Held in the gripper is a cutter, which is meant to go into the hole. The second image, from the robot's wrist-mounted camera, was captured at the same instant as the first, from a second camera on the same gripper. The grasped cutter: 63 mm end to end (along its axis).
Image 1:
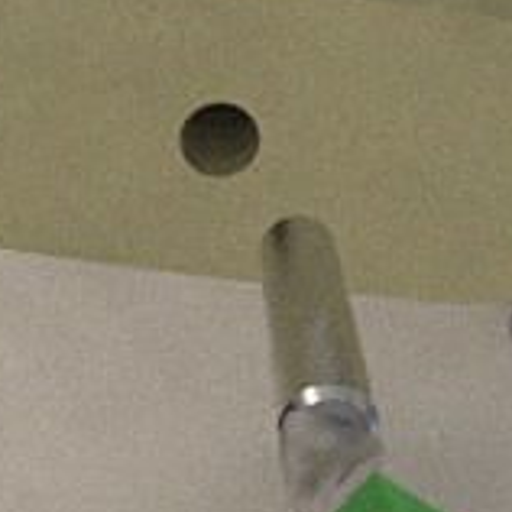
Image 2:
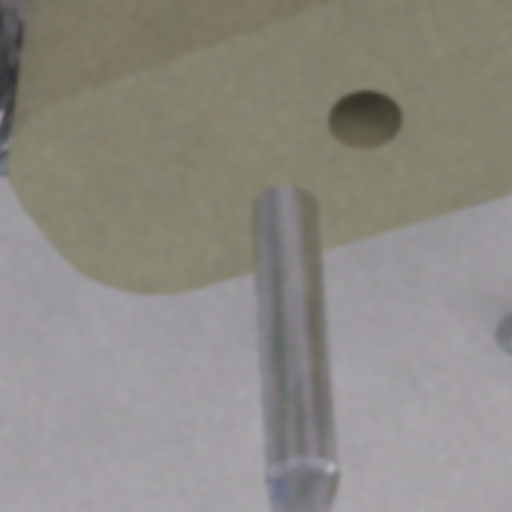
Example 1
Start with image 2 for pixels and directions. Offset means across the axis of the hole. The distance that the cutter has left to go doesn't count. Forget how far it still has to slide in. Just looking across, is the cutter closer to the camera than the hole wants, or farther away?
closer
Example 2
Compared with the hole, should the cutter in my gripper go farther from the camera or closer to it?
It should go farther from the camera.
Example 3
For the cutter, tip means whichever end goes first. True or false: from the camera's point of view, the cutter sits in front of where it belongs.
True
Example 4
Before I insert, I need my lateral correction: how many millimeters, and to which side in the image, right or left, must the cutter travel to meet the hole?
7.0 mm, right
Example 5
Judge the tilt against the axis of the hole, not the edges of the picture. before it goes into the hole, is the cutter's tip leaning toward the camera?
yes
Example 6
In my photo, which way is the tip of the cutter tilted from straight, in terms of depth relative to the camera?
Toward the camera
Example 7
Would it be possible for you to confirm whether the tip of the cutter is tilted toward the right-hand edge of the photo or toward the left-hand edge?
It is tilted toward the left-hand edge.
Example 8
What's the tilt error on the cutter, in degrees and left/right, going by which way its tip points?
4.0° left
